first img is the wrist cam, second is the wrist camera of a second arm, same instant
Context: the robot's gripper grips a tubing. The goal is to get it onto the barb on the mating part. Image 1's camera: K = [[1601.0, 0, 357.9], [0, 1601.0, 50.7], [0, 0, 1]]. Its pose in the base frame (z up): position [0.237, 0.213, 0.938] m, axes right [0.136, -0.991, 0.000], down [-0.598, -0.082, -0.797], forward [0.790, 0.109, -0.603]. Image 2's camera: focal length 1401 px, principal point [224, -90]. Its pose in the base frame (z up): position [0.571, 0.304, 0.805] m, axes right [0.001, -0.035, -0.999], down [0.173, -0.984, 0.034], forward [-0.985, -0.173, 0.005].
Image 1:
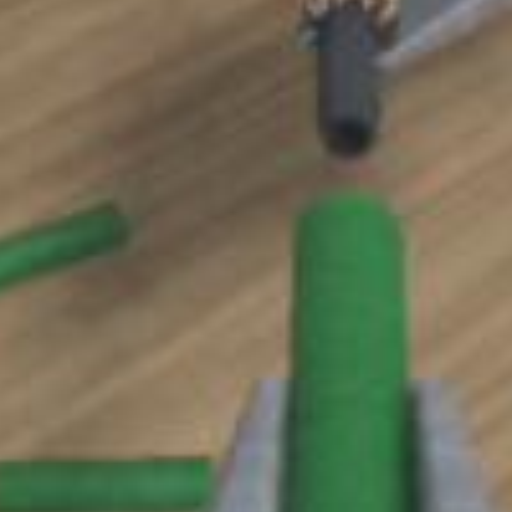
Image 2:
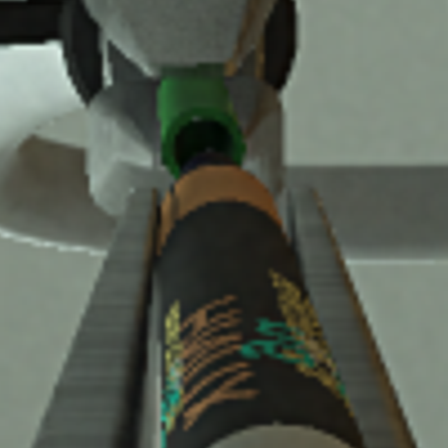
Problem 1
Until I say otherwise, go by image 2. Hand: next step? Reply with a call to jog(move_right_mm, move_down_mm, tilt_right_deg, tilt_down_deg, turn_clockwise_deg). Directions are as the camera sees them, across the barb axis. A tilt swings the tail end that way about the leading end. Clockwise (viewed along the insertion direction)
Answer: jog(0.1, 0.2, 0, 0, 0)

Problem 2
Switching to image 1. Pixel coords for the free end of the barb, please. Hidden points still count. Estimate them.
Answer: [348, 137]

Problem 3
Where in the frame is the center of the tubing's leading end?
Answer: [348, 233]

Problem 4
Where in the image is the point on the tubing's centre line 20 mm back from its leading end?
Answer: [348, 357]

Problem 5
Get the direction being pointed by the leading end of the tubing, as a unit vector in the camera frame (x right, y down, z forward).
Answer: [-0.01, -0.56, 0.83]

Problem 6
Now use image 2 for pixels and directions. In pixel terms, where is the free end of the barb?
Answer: [209, 176]

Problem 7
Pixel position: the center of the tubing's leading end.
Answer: [203, 148]

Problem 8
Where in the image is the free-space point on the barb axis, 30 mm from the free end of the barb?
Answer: [201, 135]

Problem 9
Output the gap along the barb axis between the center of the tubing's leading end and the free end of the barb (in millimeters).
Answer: 18

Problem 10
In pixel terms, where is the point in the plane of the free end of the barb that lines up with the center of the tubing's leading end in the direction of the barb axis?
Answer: [208, 175]

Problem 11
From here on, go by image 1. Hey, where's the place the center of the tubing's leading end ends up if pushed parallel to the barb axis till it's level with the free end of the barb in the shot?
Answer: [347, 137]

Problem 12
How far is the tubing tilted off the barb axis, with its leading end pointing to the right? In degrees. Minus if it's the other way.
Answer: 0
